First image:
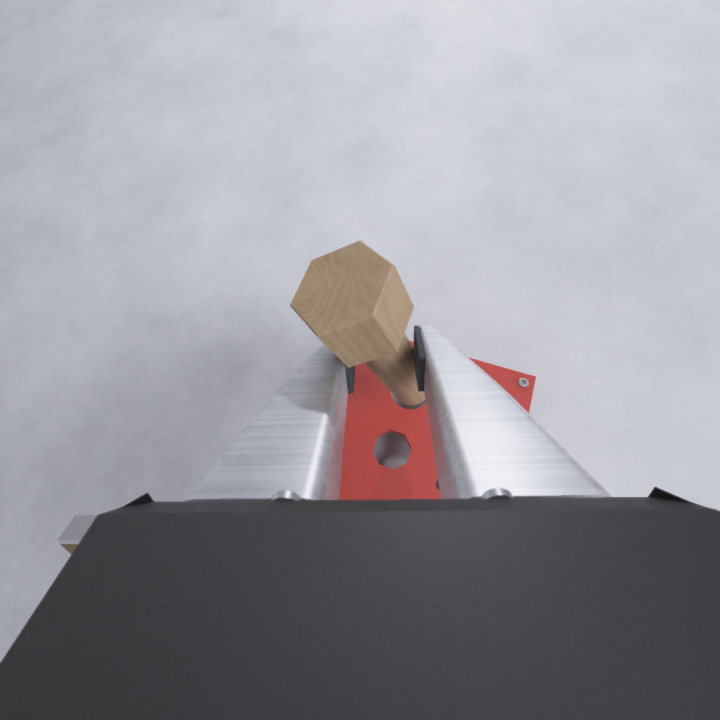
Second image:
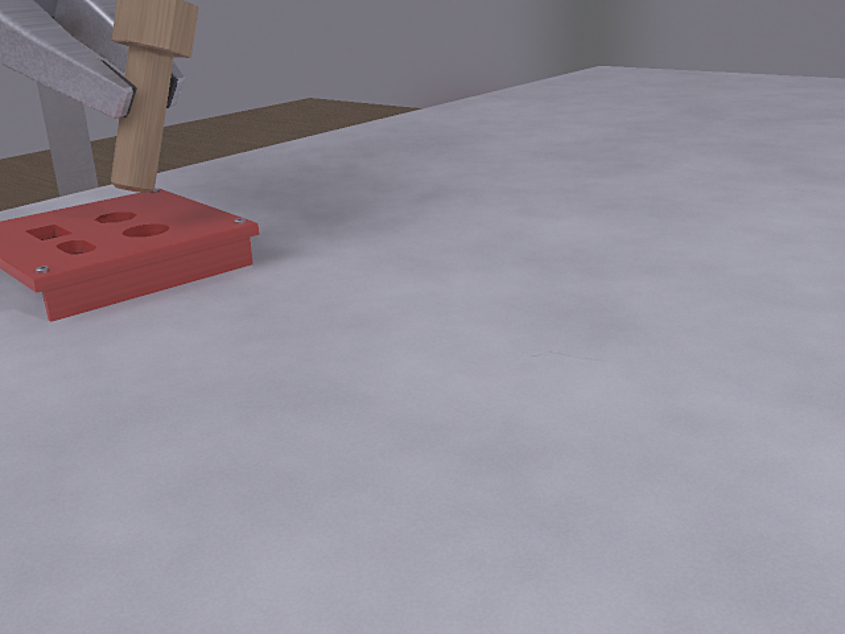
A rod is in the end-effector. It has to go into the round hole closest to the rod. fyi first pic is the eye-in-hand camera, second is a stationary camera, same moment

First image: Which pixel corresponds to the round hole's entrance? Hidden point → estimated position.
[410, 390]
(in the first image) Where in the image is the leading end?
[413, 387]
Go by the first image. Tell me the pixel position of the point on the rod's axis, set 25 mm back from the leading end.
[396, 365]
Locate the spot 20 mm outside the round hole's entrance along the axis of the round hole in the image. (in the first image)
[412, 377]
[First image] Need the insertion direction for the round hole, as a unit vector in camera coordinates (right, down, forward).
[0.07, 0.37, 0.93]
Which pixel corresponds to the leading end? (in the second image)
[132, 190]
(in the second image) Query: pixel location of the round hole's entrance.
[146, 230]
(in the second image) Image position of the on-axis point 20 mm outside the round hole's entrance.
[138, 183]
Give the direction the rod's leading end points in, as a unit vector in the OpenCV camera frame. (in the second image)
[-0.19, 0.97, 0.15]
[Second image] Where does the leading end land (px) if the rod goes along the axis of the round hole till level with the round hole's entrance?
[138, 229]
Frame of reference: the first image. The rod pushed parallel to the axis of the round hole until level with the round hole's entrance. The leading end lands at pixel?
[411, 398]
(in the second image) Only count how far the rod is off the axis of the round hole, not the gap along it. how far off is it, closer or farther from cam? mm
farther, 3 mm
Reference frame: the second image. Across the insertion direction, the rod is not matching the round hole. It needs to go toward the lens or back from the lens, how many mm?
Toward the lens, 3 mm.
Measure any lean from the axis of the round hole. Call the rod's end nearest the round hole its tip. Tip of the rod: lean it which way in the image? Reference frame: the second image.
Right
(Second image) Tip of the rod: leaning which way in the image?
Left
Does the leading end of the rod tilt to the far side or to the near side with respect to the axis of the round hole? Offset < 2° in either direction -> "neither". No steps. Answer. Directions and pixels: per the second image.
Near side
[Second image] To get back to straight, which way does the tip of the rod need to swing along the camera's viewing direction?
Away from the camera
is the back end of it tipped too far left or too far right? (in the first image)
left
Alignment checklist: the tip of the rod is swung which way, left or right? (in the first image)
right
